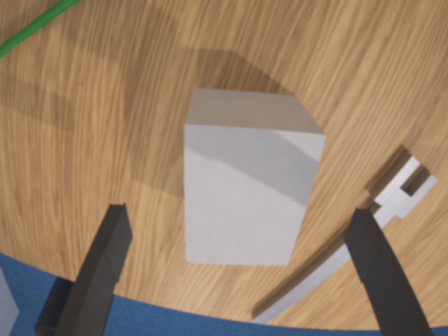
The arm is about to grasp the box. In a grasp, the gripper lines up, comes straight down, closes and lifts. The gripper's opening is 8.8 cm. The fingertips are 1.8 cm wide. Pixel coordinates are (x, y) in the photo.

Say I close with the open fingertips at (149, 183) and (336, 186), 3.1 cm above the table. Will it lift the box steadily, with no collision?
Yes.
